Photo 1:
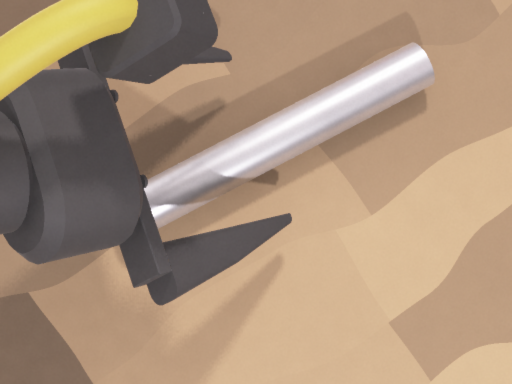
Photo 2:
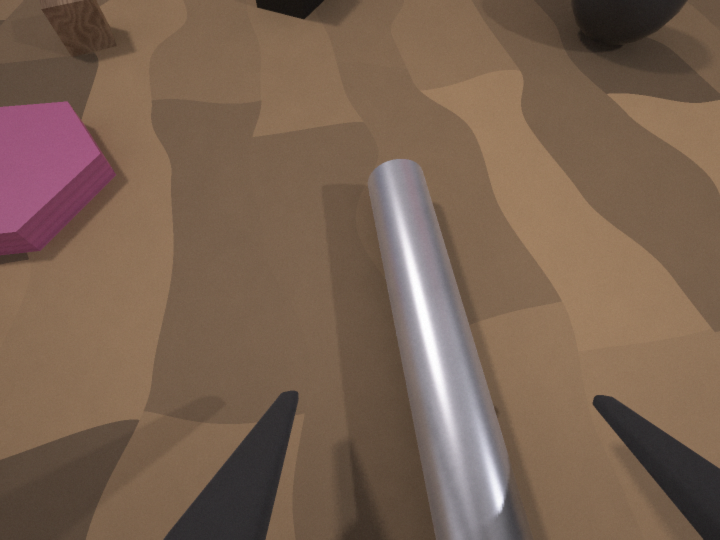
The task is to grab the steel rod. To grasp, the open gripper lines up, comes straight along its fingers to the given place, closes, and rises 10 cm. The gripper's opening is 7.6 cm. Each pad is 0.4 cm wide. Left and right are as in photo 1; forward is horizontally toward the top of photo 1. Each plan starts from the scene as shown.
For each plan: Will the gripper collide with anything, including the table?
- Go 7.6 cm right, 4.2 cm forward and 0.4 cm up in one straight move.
No
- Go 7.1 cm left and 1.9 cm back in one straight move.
No
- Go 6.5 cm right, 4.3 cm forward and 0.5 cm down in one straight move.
No
